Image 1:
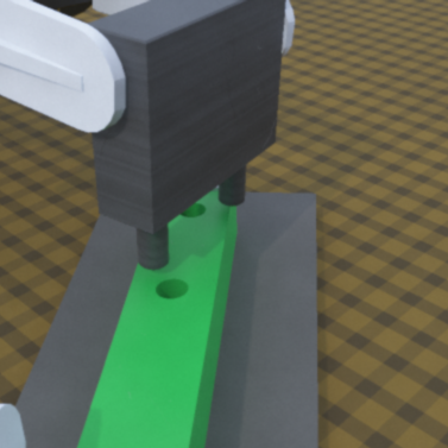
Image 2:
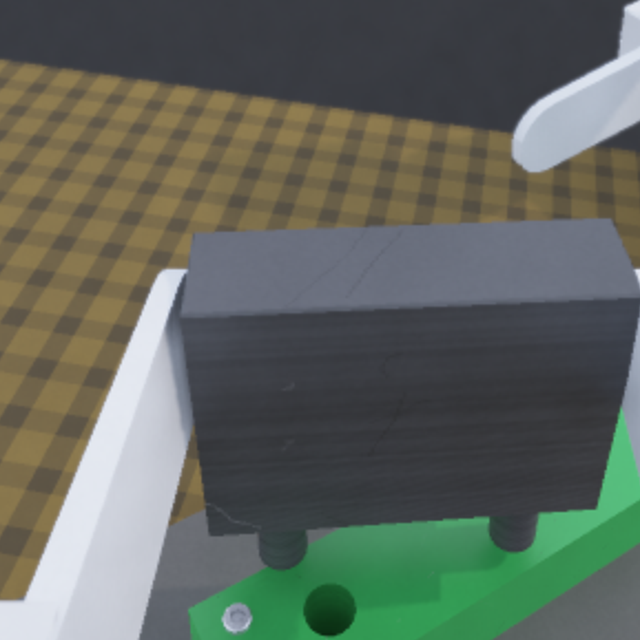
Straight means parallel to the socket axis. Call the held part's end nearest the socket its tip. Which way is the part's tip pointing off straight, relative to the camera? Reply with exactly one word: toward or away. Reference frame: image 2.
toward

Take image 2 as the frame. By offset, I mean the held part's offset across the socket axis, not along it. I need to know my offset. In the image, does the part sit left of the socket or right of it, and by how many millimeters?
Left of it, 5 mm

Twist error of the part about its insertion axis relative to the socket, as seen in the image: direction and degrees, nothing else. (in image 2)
clockwise 27°

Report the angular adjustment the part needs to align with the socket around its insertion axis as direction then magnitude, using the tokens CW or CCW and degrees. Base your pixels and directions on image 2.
CCW 27

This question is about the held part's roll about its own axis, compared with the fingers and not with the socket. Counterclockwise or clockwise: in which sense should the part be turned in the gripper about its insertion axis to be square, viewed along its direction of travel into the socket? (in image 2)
Clockwise

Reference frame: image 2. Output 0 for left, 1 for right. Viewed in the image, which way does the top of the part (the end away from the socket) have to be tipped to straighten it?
1

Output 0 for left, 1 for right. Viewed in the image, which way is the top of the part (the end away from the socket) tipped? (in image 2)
0
